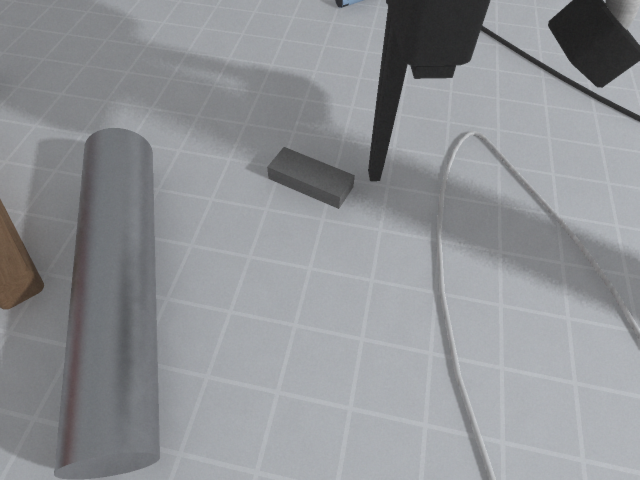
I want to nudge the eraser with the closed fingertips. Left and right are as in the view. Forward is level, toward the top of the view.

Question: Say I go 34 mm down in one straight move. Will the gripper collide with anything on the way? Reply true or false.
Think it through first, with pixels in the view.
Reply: Path of the gripper's tip: [373, 177] to [368, 207]
Height above the table: 5 mm to -29 mm
After 6 mm, a finger hits the table at [376, 182].
Answer: true
